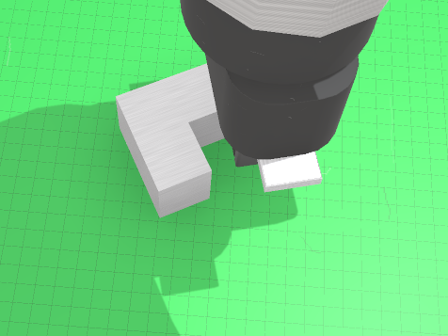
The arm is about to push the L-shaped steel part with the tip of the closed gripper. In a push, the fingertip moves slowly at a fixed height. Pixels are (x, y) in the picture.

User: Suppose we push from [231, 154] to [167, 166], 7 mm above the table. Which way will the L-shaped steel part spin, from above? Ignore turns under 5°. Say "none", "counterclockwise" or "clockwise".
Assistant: clockwise
